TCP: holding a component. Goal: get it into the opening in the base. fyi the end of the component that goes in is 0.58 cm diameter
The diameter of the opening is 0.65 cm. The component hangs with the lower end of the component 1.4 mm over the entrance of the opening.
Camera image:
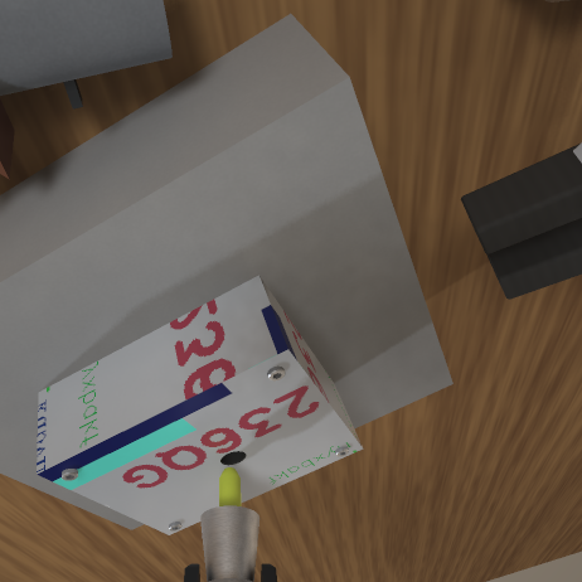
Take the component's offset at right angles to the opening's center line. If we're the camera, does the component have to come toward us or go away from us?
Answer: toward us
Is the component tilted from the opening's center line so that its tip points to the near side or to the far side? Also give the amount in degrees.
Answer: 2 degrees to the far side
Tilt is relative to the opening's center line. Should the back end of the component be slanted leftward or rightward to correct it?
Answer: It should be slanted rightward.
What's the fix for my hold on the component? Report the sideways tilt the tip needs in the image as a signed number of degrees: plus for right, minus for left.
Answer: -13°
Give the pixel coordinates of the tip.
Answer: (229, 470)
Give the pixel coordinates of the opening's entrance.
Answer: (233, 458)
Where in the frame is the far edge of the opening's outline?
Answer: (234, 463)
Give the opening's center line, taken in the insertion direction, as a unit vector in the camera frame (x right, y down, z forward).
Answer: [-0.22, -0.69, 0.69]
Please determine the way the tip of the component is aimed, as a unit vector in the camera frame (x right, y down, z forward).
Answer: [0.00, -0.70, 0.72]
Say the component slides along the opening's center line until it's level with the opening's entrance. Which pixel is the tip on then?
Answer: (228, 465)
